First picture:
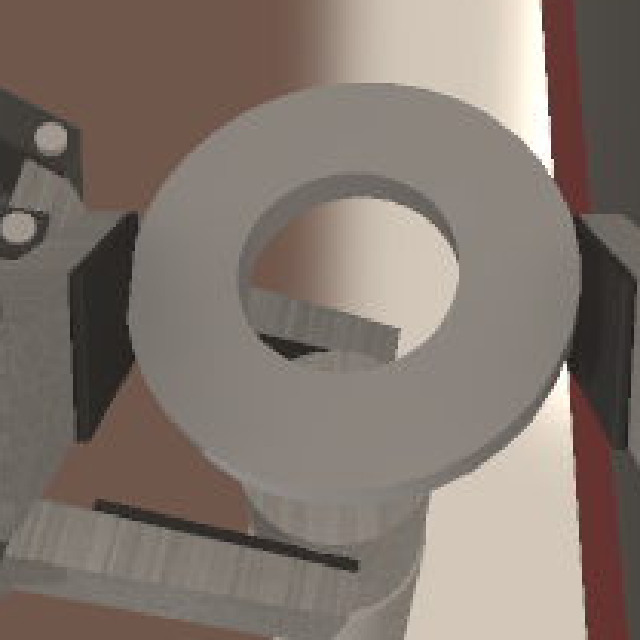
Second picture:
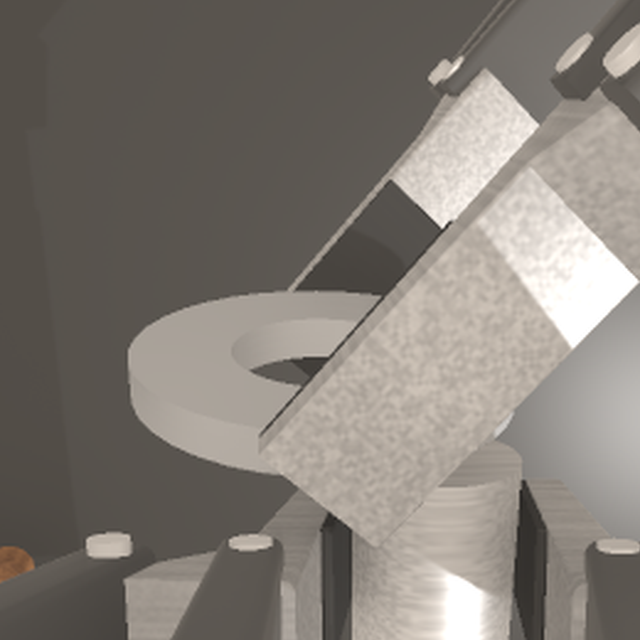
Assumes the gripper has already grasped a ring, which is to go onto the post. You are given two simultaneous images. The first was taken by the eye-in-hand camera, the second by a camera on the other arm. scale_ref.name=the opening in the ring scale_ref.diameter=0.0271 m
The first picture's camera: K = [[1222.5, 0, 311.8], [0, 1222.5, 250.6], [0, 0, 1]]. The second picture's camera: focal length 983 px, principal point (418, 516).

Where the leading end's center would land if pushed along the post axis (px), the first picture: (352, 324)
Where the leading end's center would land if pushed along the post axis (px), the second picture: (326, 454)
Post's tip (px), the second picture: (437, 456)
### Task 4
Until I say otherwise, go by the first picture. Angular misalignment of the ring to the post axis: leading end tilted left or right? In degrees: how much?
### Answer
Right, 7°
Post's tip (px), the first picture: (335, 444)
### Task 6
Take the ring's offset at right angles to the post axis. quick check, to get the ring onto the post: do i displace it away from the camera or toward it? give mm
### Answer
toward the camera, 17 mm
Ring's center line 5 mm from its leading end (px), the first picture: (348, 273)
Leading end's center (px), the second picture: (326, 390)
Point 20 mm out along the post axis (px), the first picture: (334, 382)
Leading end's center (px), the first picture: (353, 291)
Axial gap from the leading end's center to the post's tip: 10 mm
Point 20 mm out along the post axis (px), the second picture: (443, 324)
